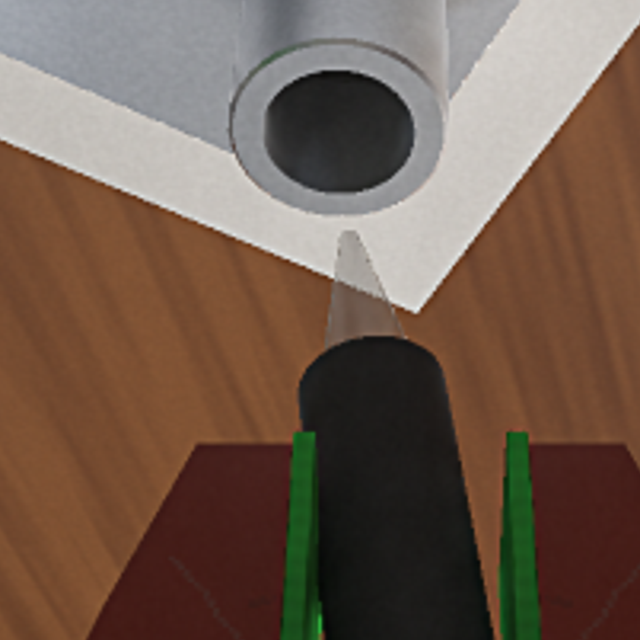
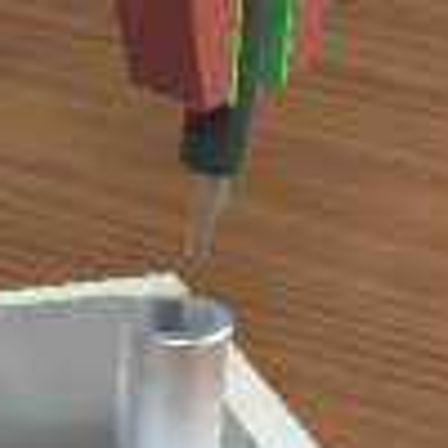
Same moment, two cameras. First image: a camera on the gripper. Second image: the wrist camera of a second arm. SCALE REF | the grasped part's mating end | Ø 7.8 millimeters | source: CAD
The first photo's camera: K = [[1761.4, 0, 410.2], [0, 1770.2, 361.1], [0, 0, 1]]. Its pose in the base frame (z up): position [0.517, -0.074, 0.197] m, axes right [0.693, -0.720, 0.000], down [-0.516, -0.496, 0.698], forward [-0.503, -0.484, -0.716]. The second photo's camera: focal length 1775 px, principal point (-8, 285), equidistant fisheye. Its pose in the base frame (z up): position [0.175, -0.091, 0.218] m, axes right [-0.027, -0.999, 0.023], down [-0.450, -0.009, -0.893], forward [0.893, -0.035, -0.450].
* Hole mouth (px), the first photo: (338, 133)
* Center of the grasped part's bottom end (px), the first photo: (349, 237)
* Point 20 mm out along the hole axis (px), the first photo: (331, 290)
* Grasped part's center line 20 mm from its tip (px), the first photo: (374, 411)
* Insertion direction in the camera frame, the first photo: [0.00, -0.70, 0.72]
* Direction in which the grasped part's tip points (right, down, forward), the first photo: [-0.12, -0.69, 0.71]
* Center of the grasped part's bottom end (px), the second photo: (195, 260)
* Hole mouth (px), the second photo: (177, 316)
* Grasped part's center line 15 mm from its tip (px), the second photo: (208, 178)
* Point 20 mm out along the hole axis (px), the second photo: (185, 211)
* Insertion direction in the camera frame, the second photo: [-0.02, 0.89, 0.45]
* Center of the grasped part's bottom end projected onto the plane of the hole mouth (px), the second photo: (191, 318)
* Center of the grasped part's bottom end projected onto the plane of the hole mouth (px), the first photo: (352, 153)
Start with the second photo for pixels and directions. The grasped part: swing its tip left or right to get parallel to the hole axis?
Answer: Right
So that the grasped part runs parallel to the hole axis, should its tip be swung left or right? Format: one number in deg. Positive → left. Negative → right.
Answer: -4
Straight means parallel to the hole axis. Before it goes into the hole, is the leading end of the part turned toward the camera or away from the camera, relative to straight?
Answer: toward
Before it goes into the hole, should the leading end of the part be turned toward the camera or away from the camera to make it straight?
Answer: away
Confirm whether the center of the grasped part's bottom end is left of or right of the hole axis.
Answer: Right
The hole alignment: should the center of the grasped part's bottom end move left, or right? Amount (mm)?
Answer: 2.4 mm left
